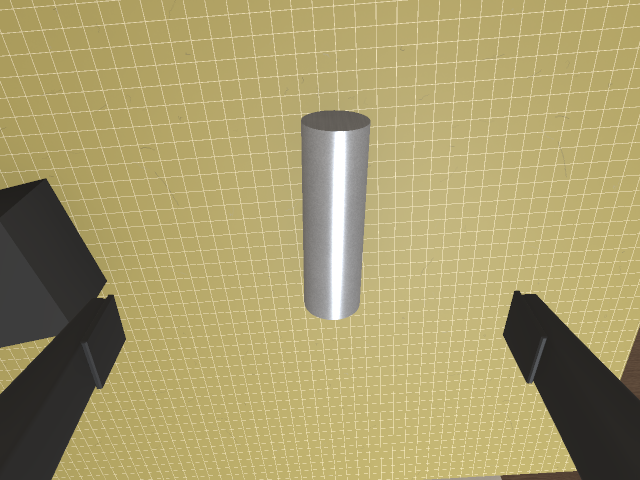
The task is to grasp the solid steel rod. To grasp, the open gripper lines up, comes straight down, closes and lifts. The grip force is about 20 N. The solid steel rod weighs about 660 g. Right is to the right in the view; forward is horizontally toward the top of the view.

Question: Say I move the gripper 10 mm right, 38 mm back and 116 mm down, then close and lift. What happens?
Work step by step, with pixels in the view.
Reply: Open fingertips: [240, 218] and [428, 217]
Their height above the table: 29 mm
Way in: clear.
The fingers overlap it by 3 mm from their tips.
They meet a corner or a slope.
That's too steep for friction to hold.
Answer: It slips out of the fingers as they lift.

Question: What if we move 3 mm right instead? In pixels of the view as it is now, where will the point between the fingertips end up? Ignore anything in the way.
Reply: [325, 314]

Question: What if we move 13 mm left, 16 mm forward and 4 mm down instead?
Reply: [257, 248]

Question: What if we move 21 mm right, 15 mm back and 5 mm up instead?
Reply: [400, 374]

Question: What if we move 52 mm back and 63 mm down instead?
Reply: [314, 312]
